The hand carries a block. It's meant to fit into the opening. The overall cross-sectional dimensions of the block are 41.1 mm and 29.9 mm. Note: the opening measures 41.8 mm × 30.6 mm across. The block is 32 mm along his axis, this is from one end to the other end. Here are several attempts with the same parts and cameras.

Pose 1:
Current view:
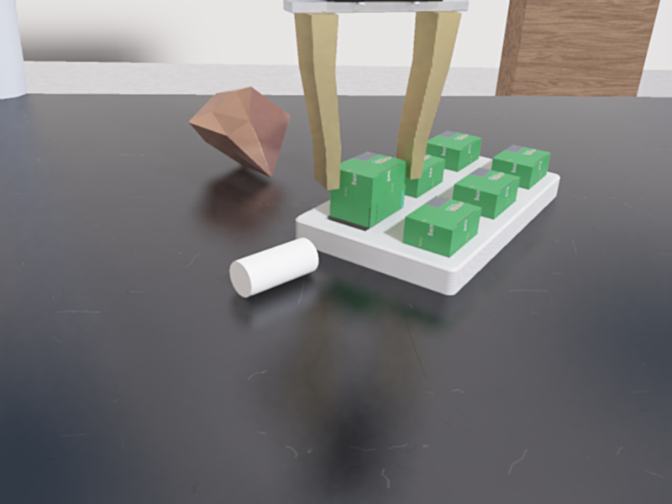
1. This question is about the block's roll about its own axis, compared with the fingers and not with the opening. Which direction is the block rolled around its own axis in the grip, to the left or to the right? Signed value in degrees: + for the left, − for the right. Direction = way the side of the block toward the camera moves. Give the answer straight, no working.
-31
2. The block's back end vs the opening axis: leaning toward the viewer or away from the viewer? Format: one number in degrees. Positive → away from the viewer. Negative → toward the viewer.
+1
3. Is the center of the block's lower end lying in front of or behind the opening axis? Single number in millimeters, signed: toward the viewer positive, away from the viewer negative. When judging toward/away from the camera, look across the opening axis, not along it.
-1
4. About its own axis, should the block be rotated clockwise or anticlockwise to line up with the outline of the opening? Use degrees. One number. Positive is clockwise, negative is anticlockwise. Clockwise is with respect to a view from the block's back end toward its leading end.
-1
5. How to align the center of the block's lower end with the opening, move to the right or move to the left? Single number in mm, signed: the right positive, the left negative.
-3
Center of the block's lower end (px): (367, 211)

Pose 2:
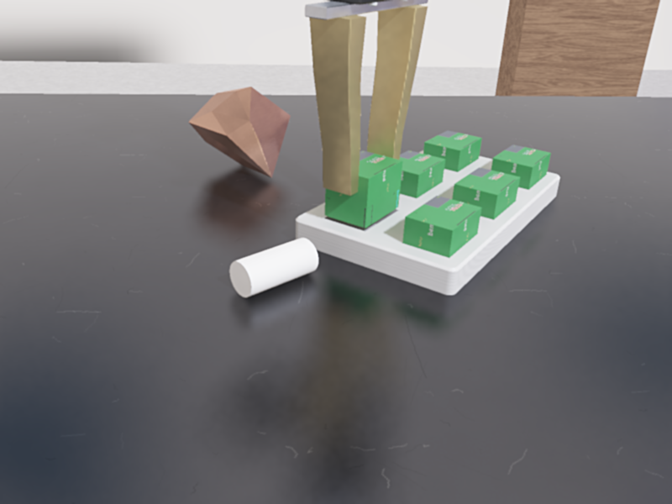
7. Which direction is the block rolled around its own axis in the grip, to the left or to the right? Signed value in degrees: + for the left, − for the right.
0
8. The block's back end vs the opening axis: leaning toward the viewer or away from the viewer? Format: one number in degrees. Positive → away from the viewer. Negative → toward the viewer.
0
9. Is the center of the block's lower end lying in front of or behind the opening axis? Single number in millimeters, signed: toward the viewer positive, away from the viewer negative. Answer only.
0
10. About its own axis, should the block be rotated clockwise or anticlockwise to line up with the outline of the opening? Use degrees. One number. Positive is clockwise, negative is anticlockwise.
0
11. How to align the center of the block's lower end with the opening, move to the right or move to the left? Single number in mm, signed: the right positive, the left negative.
0
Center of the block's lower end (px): (362, 211)

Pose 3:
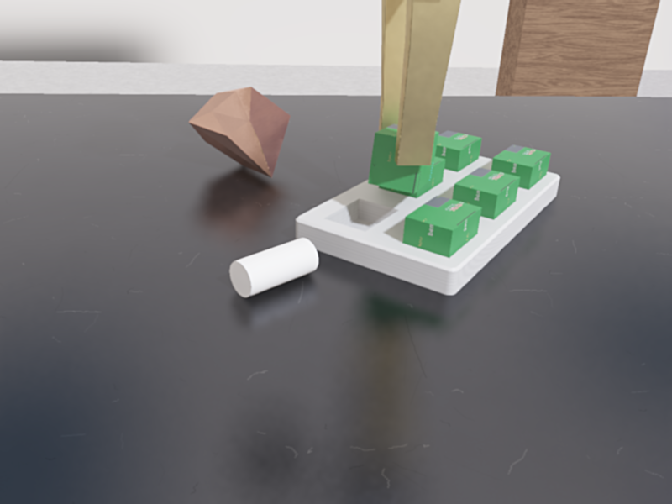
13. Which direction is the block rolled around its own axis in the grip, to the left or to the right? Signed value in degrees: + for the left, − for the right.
+28
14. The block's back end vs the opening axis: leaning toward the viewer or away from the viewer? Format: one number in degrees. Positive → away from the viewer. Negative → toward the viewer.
+6
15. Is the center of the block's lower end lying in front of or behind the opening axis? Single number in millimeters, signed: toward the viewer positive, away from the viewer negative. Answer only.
-10
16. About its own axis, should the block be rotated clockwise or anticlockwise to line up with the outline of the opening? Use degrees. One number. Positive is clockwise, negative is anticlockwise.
+12
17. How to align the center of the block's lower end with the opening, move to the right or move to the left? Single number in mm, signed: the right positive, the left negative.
-23
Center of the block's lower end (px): (400, 181)

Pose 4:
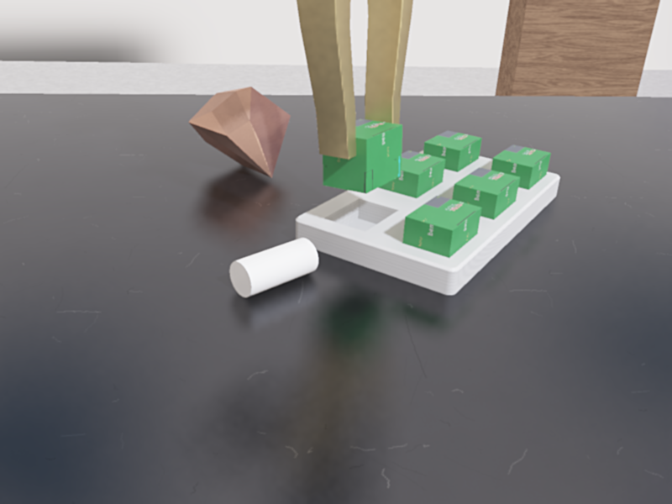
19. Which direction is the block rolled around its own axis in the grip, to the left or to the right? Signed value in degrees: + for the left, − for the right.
0
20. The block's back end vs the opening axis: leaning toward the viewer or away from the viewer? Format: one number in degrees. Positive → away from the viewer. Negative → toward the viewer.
+3
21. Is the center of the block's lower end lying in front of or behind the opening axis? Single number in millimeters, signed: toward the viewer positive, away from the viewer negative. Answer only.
+10
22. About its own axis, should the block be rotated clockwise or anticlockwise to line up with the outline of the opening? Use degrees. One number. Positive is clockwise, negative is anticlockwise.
0
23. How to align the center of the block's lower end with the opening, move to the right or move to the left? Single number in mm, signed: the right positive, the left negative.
+1
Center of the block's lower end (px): (362, 180)

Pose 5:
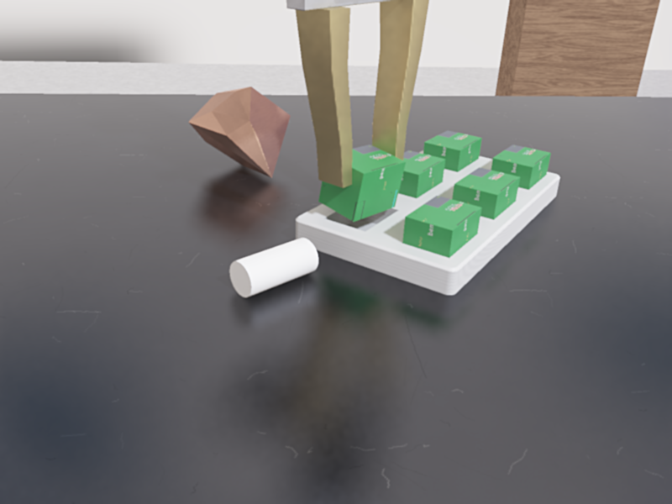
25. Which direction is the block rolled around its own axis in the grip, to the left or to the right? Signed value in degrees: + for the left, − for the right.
0
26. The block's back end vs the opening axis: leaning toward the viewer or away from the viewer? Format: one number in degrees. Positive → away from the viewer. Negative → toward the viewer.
-2
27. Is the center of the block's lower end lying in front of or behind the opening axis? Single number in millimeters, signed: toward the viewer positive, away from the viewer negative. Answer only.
-2
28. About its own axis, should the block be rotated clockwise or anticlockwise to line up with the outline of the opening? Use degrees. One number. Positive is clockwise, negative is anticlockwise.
-9
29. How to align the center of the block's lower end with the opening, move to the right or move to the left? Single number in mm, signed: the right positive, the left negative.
+3
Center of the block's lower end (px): (357, 204)

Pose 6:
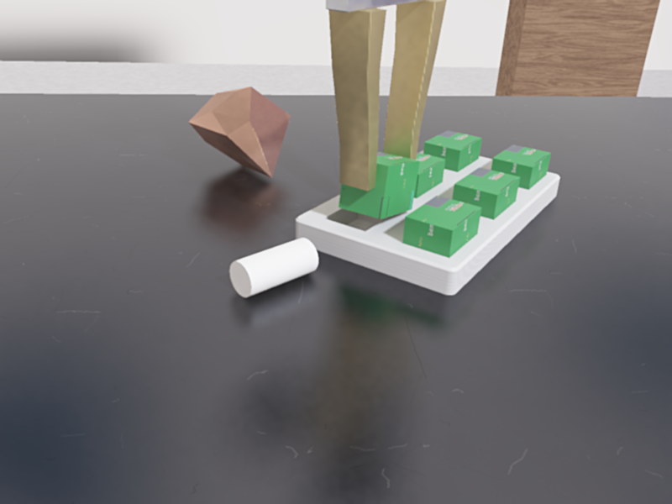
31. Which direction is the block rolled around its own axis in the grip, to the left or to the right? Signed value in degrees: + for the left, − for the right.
0
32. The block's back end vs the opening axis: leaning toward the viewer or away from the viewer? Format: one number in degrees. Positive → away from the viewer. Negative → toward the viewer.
+10
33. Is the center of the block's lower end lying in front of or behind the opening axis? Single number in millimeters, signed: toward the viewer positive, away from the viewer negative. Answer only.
+5
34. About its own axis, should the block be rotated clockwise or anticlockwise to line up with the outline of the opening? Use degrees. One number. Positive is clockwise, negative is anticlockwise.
0
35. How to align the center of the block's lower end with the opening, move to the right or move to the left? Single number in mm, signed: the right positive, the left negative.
-9
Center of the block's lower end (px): (376, 208)
